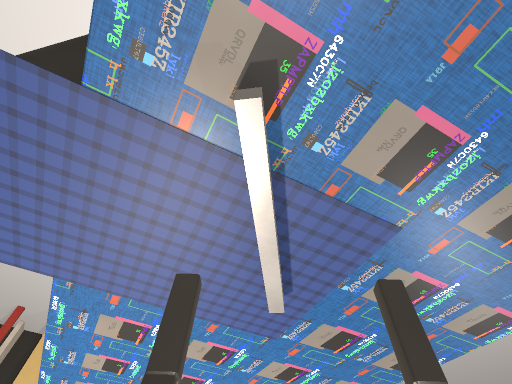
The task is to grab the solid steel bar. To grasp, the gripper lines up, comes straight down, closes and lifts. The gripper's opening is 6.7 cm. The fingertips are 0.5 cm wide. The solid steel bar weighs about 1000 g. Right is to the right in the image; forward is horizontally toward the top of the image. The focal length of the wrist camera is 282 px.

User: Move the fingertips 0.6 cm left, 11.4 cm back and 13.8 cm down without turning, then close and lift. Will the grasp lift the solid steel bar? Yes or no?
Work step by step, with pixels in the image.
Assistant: Open fingertips: (233, 233) and (299, 235)
Their height above the table: 1.8 cm
Way in: clear.
The fingers overlap it by 0.6 cm from their tips.
Width at the pads: 1.9 cm
Once gripped, the pads press on it about 5° from head-on.
Weight: about 1000 g
Center of mass: (266, 228), 0.3 cm horizontally from the middle of where it's gripped
The pads can hold that.
Answer: Yes
